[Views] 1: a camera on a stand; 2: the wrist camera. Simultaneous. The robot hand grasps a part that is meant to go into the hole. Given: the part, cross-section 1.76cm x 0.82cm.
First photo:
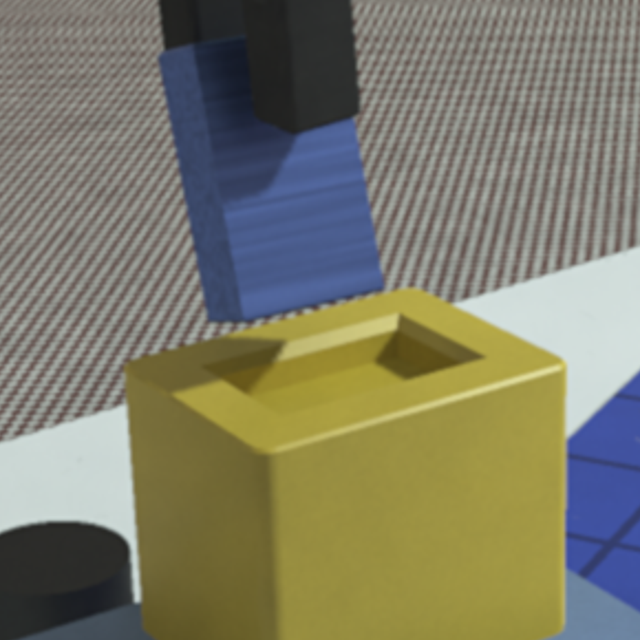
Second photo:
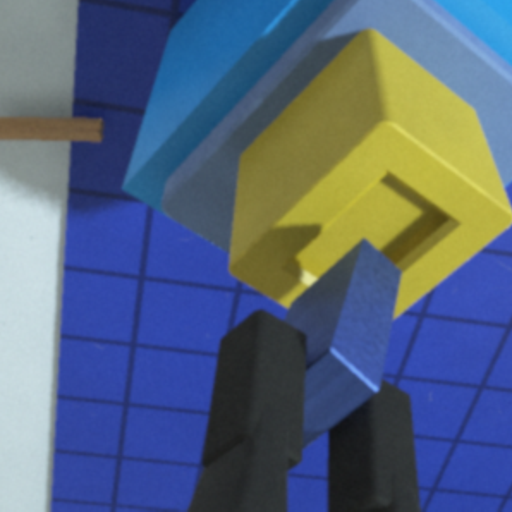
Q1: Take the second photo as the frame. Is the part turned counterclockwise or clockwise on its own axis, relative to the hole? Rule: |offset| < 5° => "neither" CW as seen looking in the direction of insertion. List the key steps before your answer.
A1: Across its leading end, its midline runs from (327,269) to (364,303)
Matched to the hole, that would run from (327,269) to (364,303)
So it's rolled about 0°
Answer: neither
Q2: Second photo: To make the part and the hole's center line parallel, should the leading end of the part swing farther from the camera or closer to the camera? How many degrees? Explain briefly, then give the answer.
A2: Leading end at (345,286)
20 mm back along its center line: (321,362)
If it were straight, that would be at (353,388)
The difference has a component of 23.0 px closer to the camera
At about 4.92 px/mm, that's 23.0 / 4.92 = 4.7 mm
Its back end leans asin(4.7 / 20) = 14° that way, so its leading end points farther from the camera
Answer: Closer, 14°
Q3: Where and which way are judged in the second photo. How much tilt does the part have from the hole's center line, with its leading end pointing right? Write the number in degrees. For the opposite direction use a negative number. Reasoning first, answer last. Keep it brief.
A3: Leading end at (345,286)
20 mm back along its center line: (321,362)
If it were straight, that would be at (353,388)
The difference has a component of 28.5 px left
At about 7.25 px/mm, that's 28.5 / 7.25 = 3.9 mm
Its back end leans asin(3.9 / 20) = 11° that way, so its leading end points right
Answer: 11
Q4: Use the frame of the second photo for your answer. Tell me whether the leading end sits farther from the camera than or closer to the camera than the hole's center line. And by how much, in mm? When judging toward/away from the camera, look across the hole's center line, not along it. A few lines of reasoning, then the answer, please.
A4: The second photo: leading end at (345,286), hole at (369,245)
The first photo: leading end at (297,307), hole at (343,361)
Let g be the gap along the axis, d the offset away from the second photo's camera, and s the offset to the right in the second photo
s ≈ -4.5 mm
In the second photo it looks 5.9 mm out along the axis: 0.66 g + 0.75 d + 0.02 s = 5.9
In the first photo it looks 6.0 mm out along the axis: 0.93 g - 0.37 d - 0.07 s = 6.0
Solving: g = 6.9 mm, d = 1.9 mm
Answer: Farther, 1.9 mm
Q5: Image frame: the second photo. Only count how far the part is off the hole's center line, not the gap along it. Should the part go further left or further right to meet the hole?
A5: right
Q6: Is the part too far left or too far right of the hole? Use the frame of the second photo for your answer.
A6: left
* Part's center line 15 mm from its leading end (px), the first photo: (271,169)
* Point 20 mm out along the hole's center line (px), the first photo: (337,187)
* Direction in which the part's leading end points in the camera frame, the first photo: [0.18, 0.97, 0.13]
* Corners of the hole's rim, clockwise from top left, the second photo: (290,266), (387,178), (450,224), (353,306)
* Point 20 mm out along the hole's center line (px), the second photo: (380,337)
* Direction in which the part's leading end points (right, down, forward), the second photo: [0.19, -0.32, 0.93]
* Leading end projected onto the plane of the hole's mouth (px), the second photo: (343,257)
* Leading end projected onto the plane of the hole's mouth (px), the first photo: (299,366)
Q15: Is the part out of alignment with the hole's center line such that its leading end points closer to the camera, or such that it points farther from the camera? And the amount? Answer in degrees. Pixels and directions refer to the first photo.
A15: Closer, 16°
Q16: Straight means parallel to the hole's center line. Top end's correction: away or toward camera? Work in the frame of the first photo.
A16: toward
